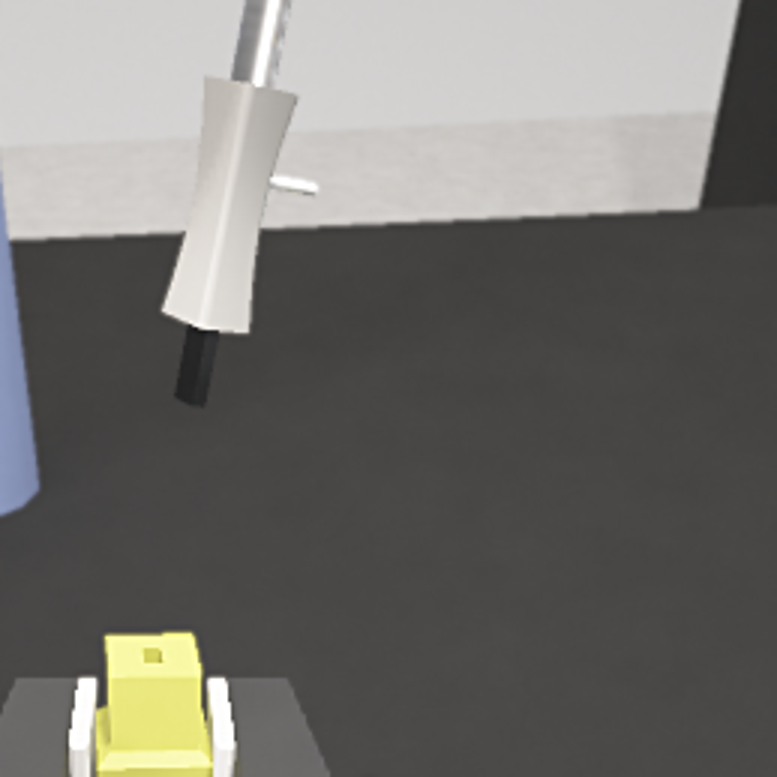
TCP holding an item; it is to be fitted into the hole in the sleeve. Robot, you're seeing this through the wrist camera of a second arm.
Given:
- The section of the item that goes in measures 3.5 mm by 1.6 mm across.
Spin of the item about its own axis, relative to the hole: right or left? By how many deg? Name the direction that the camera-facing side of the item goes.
Unclear from this view: somewhere between 15° right and 55° right. I'd look again from closer, or from another side.
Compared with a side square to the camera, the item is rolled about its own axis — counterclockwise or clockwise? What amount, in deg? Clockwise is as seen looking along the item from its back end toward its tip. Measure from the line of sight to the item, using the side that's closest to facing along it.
Unclear from this view: somewhere between 11° counterclockwise and 51° counterclockwise. A closer look or another angle would help.
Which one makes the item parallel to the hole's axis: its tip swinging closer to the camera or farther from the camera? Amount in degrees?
0°
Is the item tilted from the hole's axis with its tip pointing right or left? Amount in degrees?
left, 10°
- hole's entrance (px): (152, 655)
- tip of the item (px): (189, 402)
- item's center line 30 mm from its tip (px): (255, 66)
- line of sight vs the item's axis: 79°
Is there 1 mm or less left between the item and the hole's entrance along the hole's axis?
no
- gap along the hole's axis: 27.0 mm
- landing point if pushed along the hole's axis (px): (185, 651)
